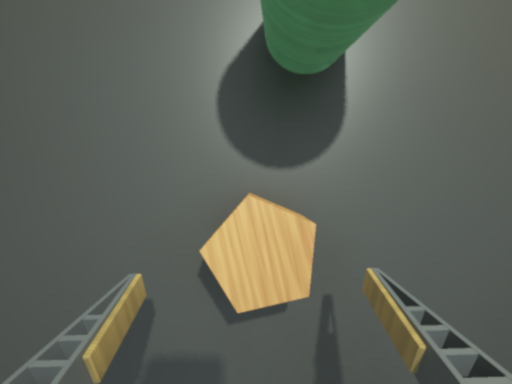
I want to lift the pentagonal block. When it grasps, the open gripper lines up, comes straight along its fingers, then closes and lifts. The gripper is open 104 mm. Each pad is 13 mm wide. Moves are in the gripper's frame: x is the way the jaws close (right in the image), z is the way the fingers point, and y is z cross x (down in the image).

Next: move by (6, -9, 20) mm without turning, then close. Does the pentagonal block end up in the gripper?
Yes

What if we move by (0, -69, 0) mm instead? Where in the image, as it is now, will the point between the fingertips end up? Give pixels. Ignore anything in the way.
(251, 133)

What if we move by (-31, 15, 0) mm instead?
(192, 307)
